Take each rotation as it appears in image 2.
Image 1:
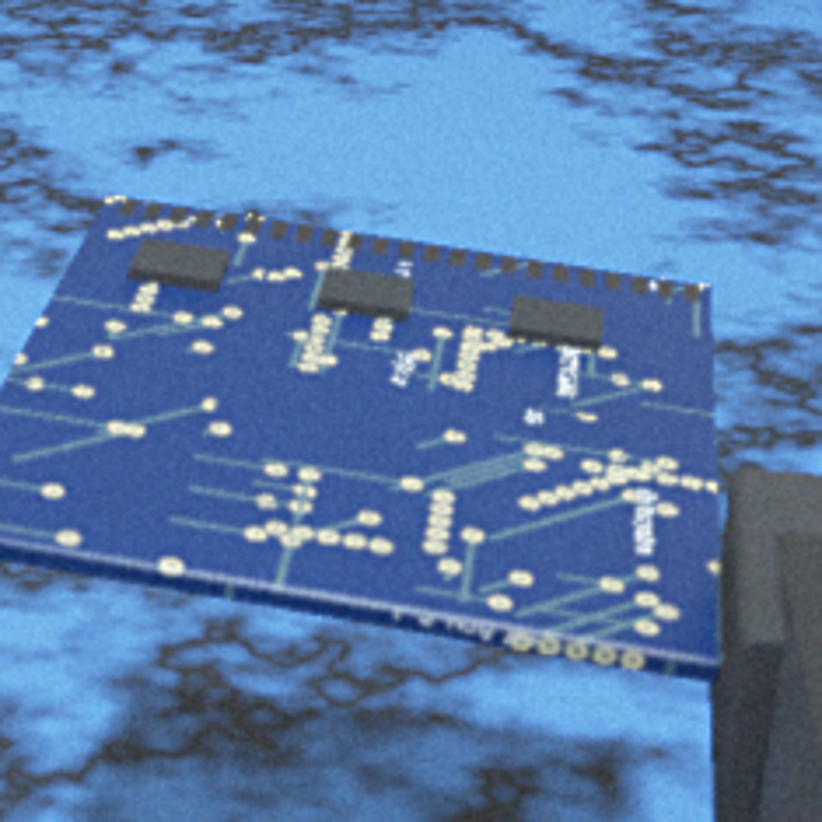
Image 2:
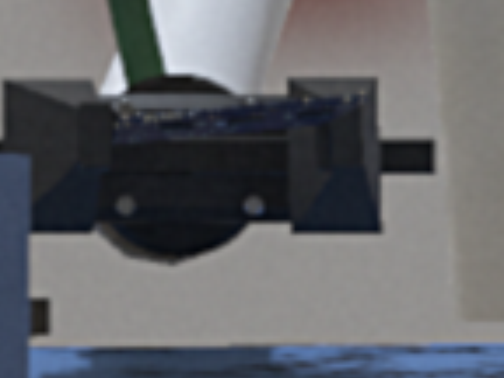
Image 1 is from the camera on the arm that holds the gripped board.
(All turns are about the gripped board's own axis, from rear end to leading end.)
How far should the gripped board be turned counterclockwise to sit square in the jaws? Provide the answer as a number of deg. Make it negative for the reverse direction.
-5.3
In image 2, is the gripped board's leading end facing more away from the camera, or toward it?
Toward
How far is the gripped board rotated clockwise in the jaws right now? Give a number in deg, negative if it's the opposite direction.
-5.3
